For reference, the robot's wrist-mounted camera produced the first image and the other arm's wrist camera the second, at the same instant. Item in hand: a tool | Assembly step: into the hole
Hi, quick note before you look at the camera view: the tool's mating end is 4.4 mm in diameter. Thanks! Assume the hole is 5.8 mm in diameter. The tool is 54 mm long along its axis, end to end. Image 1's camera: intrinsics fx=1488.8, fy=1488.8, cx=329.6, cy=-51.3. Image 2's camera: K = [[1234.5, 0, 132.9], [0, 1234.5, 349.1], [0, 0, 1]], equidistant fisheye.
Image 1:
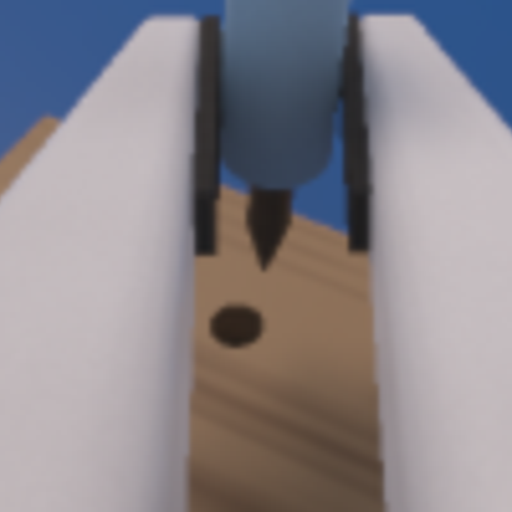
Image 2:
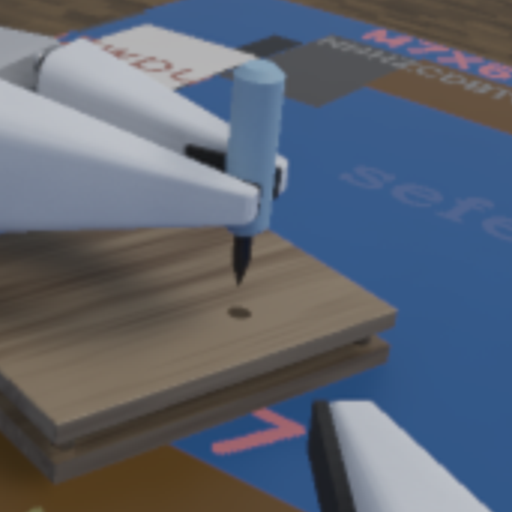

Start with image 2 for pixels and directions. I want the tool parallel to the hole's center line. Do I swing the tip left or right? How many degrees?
Left, 1°
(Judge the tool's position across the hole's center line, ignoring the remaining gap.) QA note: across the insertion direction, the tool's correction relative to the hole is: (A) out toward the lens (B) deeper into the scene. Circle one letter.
B
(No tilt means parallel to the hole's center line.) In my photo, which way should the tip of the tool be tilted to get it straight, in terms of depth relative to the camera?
Toward the camera
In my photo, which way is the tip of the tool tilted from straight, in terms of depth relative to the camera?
Away from the camera
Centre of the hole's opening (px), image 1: (236, 325)
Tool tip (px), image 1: (264, 268)
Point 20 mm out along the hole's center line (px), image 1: (236, 187)
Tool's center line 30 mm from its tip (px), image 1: (284, 38)
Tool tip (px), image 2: (238, 285)
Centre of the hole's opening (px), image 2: (238, 312)
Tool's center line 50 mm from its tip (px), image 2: (258, 83)
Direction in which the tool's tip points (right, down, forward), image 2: [-0.05, 0.83, 0.56]
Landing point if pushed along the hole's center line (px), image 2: (234, 317)
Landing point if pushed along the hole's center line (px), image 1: (263, 325)
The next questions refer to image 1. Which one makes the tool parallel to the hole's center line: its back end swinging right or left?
Left
